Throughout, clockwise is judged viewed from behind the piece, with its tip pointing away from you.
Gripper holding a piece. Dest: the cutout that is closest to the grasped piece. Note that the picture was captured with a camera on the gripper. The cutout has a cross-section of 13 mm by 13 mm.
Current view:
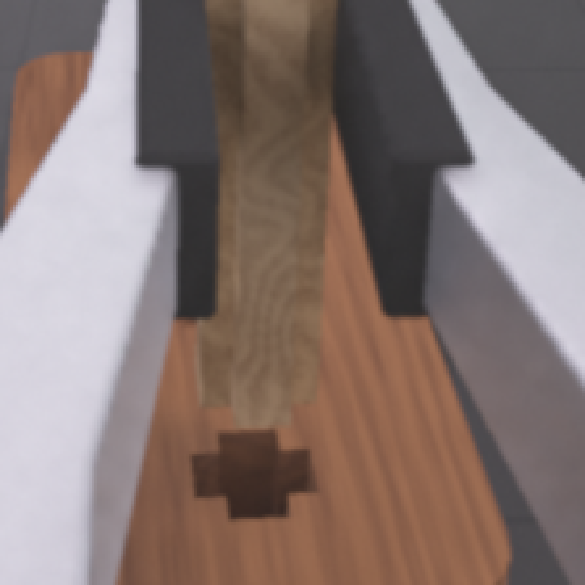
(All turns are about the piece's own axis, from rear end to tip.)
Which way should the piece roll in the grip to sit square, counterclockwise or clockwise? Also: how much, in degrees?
3° clockwise
